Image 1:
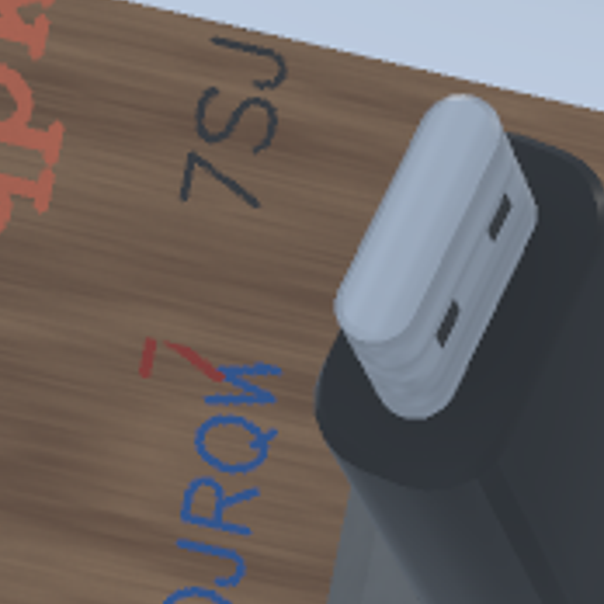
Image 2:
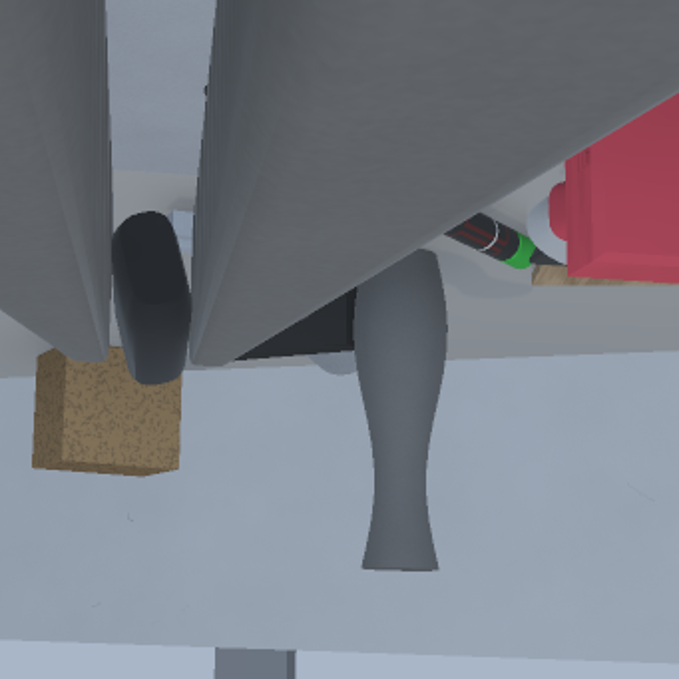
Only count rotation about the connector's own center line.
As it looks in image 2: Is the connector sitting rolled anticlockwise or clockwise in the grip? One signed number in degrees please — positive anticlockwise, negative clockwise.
15
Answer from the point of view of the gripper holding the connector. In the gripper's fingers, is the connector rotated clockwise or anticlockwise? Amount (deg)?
15 degrees anticlockwise
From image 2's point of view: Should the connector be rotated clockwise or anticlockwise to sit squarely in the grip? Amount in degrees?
15 degrees clockwise
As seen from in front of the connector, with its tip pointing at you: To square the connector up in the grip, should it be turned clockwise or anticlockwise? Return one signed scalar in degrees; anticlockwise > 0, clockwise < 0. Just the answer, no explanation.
15
